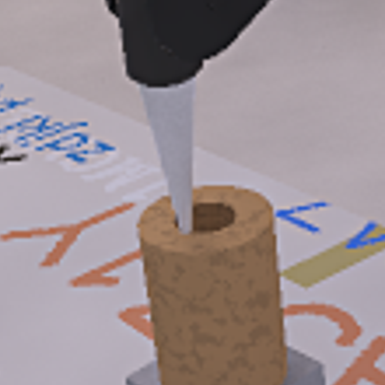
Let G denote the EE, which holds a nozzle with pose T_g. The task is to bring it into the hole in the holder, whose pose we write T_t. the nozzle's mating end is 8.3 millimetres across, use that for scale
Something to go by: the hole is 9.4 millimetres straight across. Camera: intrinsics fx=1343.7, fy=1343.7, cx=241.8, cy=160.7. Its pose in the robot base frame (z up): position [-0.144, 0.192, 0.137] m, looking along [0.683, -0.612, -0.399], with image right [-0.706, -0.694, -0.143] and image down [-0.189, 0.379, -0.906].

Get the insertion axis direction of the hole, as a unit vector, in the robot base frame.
[0.07, 0.00, -1.00]

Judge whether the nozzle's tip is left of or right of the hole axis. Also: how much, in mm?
left, 3 mm

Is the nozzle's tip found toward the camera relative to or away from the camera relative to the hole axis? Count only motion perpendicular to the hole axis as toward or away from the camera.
toward

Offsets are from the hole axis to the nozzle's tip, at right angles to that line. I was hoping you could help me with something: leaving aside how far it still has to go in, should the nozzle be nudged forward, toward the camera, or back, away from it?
back

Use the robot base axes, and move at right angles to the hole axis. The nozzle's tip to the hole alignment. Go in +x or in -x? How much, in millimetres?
+x, 1 mm

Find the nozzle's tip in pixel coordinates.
x=186, y=231

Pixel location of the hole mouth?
x=205, y=217

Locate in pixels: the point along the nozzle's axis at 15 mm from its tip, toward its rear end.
x=174, y=139

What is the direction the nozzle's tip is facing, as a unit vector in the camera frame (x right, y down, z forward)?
[0.09, 0.89, 0.45]

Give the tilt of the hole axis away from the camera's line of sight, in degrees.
61 degrees

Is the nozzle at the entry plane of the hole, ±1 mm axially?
yes

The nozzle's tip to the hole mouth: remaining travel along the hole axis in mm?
0 mm

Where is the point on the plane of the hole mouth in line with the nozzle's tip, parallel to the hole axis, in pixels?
x=186, y=233
